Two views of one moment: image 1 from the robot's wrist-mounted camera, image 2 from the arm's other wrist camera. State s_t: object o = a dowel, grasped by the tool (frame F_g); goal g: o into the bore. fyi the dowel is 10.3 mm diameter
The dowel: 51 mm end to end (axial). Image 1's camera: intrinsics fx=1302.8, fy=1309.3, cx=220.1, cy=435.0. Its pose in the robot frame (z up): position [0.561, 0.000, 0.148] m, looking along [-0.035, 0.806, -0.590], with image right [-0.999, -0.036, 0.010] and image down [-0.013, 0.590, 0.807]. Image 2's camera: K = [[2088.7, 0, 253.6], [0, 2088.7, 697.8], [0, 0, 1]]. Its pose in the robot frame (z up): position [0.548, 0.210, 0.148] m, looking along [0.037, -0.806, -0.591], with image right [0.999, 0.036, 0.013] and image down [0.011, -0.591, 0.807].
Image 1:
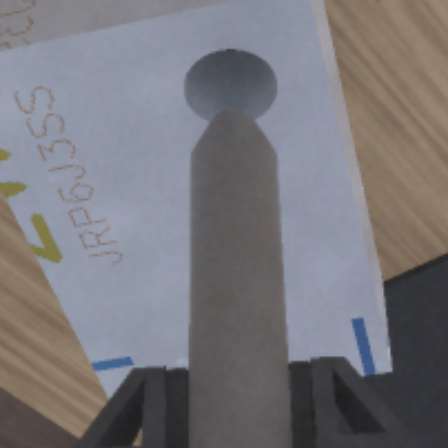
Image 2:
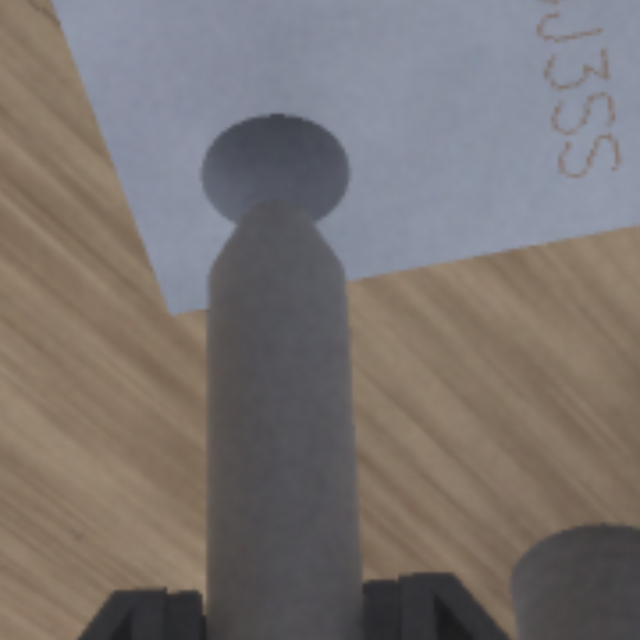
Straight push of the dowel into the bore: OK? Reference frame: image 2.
Yes. It's lined up and straight, so push it straight in.

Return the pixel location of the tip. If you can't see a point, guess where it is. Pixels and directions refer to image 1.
(232, 127)

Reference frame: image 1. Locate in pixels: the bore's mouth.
(230, 88)

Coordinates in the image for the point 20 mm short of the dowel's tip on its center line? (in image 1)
(235, 248)

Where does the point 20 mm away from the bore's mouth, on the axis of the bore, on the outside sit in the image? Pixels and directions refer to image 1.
(233, 204)

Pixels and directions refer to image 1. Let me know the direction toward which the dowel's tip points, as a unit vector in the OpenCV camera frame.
[-0.01, -0.81, 0.59]

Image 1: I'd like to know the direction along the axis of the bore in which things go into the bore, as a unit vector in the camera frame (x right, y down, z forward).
[-0.01, -0.81, 0.59]

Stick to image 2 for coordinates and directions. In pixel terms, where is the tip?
(275, 228)

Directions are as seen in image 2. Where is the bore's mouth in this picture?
(275, 175)

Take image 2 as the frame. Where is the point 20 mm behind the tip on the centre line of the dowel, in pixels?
(280, 422)

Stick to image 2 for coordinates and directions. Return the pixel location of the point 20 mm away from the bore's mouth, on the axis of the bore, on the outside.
(280, 358)

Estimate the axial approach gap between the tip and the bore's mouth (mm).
7

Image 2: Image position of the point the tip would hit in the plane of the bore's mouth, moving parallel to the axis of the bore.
(273, 171)

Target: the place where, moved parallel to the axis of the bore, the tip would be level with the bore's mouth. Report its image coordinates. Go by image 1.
(231, 91)
